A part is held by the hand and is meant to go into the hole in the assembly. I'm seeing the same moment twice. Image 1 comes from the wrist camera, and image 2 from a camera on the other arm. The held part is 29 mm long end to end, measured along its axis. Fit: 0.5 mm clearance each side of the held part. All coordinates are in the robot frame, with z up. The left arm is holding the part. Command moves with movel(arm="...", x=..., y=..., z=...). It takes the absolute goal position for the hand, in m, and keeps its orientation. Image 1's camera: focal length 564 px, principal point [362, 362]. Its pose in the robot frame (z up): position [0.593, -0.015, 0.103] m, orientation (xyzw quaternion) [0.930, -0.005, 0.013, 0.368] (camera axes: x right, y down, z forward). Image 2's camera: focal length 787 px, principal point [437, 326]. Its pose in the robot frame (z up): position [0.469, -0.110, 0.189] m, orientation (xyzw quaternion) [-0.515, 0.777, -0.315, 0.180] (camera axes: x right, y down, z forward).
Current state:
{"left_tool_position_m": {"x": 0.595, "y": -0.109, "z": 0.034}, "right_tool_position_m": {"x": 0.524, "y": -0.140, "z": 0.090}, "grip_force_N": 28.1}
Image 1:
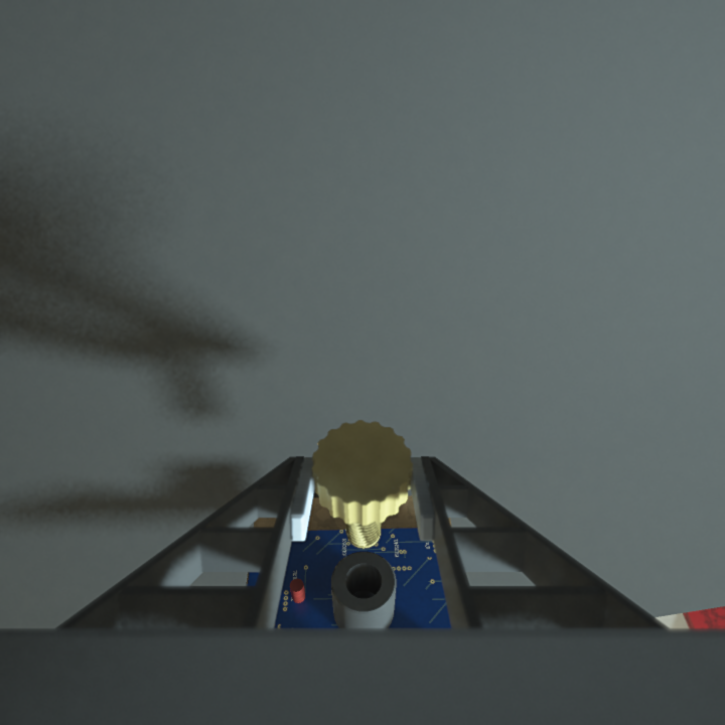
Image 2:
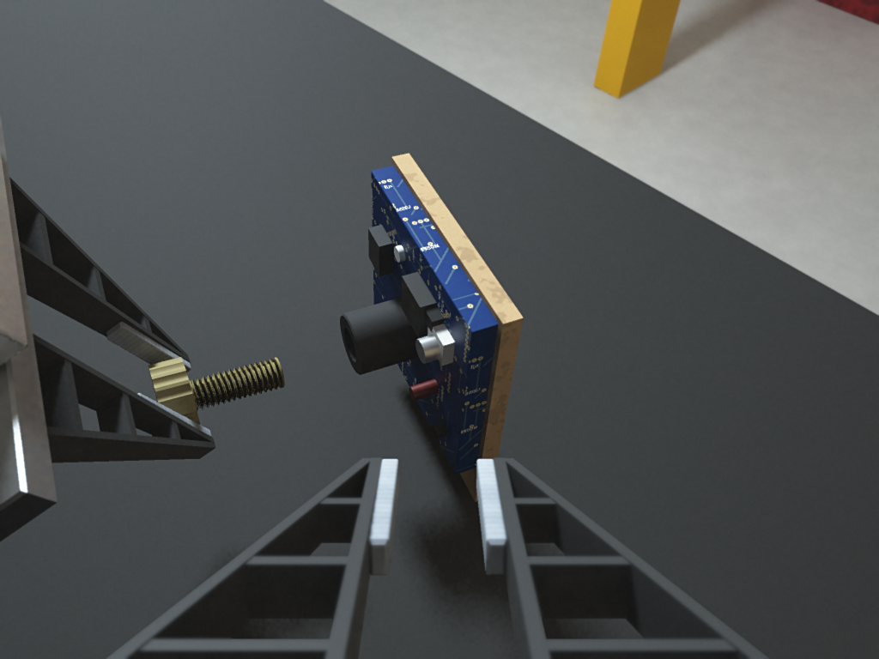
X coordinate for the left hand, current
0.595
